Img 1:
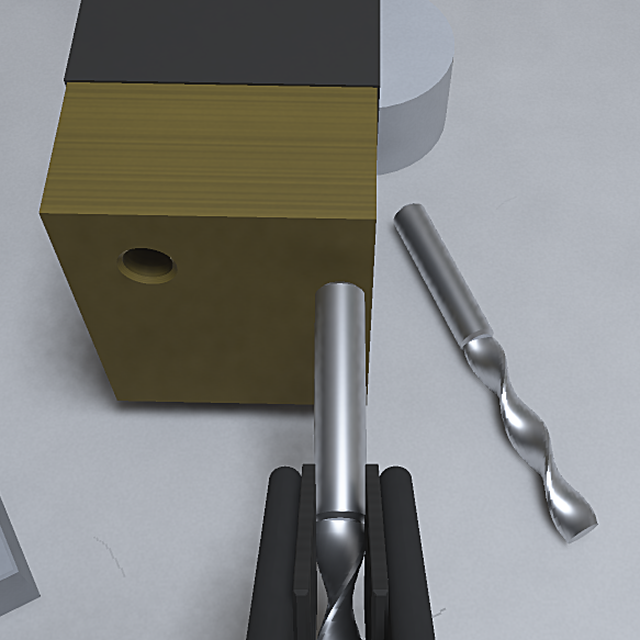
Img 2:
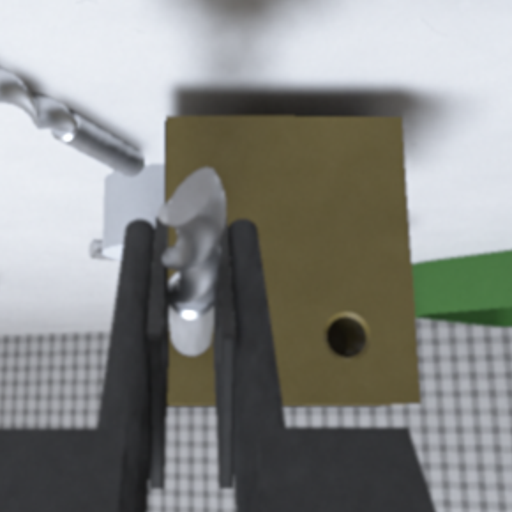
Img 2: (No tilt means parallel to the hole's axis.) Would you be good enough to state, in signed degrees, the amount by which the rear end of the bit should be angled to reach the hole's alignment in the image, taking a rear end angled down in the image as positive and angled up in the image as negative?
+6°

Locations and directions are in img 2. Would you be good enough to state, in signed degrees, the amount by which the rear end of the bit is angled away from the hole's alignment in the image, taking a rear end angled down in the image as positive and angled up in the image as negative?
-6°

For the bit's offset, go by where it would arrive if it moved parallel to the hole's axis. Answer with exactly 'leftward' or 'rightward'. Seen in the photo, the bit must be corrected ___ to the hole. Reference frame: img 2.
rightward

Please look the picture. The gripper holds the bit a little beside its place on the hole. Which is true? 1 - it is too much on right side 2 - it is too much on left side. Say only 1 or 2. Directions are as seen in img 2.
2

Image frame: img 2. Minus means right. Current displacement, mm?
31.9 mm
